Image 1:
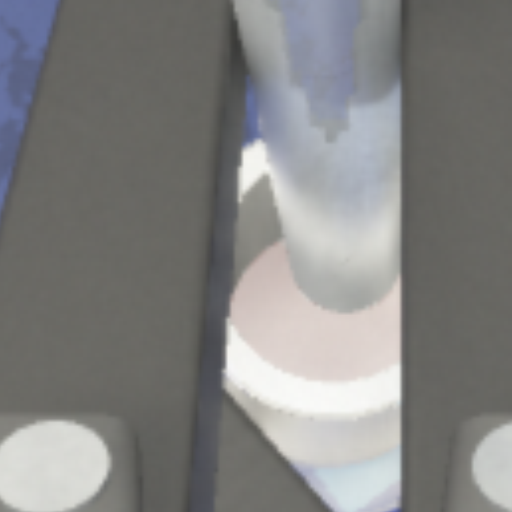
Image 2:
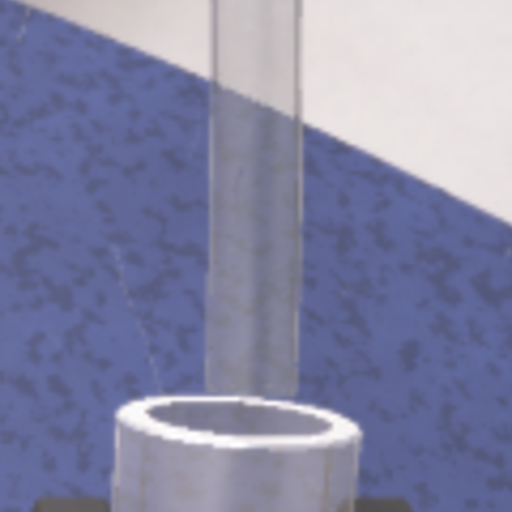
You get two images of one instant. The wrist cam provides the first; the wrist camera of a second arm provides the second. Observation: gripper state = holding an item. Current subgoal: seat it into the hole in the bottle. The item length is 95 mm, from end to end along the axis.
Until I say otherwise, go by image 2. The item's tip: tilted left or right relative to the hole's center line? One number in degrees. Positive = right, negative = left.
2

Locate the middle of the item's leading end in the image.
(250, 390)

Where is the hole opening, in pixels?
(239, 418)

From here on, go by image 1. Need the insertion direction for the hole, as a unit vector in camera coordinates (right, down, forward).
[-0.04, 0.33, 0.94]

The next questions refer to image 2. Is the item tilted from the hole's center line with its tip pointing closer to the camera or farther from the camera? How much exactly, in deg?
Closer, 2°

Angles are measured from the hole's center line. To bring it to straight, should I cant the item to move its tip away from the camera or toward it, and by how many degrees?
Tip away from the camera, 2°

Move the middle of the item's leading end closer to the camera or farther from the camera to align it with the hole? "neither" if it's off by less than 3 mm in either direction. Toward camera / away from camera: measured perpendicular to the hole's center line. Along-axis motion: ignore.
neither

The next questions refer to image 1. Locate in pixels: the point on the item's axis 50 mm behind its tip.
(325, 65)

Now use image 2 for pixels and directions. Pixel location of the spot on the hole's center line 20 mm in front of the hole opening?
(251, 196)

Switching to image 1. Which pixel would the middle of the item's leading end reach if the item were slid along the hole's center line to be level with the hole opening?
(344, 262)

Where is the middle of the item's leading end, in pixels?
(345, 256)

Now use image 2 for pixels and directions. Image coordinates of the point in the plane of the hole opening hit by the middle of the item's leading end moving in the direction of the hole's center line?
(248, 419)

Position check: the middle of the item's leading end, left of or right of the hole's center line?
Right

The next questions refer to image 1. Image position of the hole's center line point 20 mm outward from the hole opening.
(338, 211)

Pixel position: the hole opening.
(333, 265)

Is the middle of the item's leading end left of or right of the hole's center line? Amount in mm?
Right, 1 mm
